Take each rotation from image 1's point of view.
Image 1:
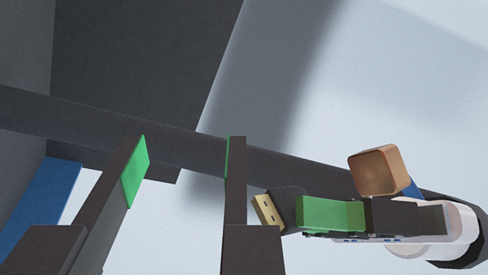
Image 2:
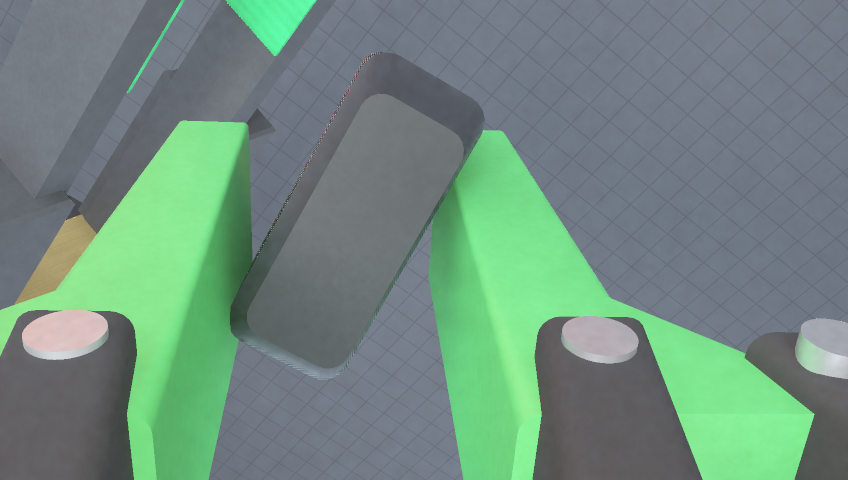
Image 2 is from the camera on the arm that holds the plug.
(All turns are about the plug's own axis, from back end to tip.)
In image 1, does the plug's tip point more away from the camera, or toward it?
toward
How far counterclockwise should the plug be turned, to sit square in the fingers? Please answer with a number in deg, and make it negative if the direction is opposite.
-28
